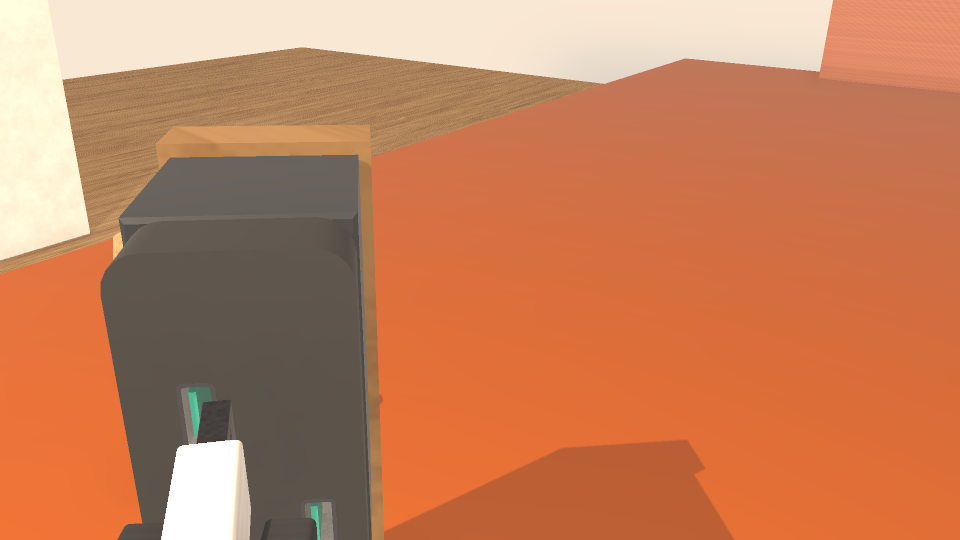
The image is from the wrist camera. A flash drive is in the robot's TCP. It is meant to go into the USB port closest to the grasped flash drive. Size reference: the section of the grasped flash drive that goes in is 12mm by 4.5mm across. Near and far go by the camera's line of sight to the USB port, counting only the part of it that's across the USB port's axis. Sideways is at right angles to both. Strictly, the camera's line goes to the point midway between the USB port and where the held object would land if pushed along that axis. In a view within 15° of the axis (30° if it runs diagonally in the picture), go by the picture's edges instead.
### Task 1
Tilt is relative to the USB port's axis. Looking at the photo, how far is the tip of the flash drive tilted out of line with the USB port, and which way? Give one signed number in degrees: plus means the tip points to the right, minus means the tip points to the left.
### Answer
-6°

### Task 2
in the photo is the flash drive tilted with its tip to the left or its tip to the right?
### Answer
left

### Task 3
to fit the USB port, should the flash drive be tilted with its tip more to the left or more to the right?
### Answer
right

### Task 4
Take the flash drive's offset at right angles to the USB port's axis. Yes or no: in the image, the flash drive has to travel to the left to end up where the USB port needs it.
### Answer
Yes

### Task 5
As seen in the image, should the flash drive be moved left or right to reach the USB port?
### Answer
Left

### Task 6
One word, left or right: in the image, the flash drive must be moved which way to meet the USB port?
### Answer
left

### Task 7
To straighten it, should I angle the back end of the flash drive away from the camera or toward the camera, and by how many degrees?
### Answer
Toward the camera, 3 degrees

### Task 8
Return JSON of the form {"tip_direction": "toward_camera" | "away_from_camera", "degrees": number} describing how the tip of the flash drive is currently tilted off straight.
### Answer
{"tip_direction": "toward_camera", "degrees": 3}

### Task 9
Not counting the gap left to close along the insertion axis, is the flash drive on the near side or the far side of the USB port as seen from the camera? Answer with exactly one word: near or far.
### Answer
near

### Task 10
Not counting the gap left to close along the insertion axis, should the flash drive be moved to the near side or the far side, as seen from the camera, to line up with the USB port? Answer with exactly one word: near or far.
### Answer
far

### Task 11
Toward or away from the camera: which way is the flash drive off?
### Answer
Toward the camera
